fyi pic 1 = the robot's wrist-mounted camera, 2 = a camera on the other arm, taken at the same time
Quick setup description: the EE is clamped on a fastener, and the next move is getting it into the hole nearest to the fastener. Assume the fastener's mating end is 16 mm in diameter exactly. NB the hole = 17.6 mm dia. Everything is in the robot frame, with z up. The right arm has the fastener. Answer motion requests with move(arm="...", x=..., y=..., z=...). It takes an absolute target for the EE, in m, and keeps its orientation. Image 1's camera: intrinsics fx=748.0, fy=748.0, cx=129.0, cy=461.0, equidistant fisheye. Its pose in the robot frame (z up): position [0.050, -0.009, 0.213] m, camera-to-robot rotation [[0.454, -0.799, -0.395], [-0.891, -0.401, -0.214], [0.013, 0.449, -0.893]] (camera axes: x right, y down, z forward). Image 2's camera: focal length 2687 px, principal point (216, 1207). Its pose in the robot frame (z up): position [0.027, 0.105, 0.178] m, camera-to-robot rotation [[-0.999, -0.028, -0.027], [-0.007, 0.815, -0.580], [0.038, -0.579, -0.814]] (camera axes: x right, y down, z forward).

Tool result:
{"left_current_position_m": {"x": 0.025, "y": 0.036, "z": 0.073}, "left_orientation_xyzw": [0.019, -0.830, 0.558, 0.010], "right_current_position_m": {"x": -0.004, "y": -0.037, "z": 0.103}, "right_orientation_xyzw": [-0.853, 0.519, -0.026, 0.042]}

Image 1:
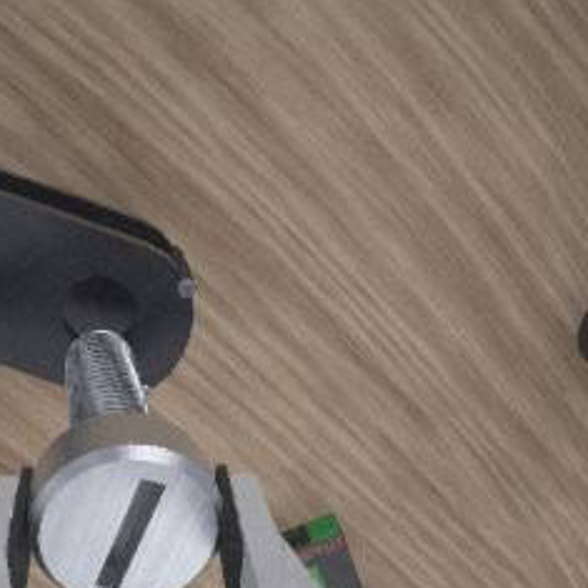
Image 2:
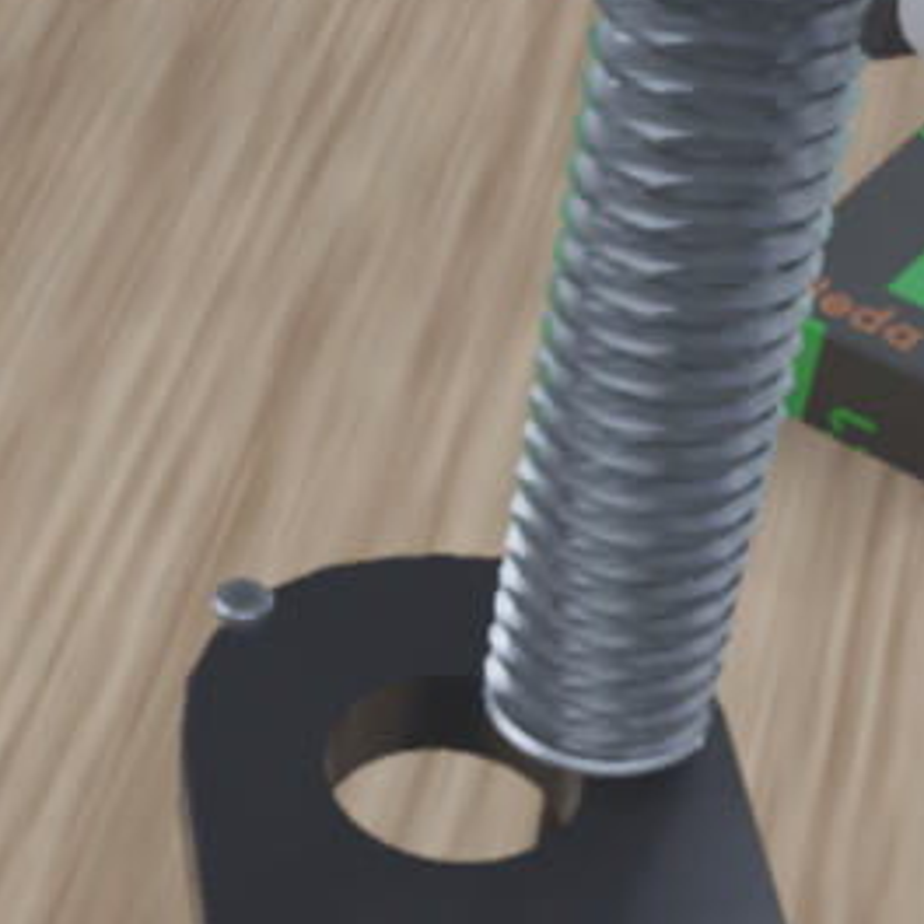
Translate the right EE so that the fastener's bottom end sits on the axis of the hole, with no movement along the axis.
move(arm="right", x=0.006, y=-0.032, z=0.103)
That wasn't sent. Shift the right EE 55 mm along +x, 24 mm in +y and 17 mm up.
move(arm="right", x=0.051, y=-0.013, z=0.120)
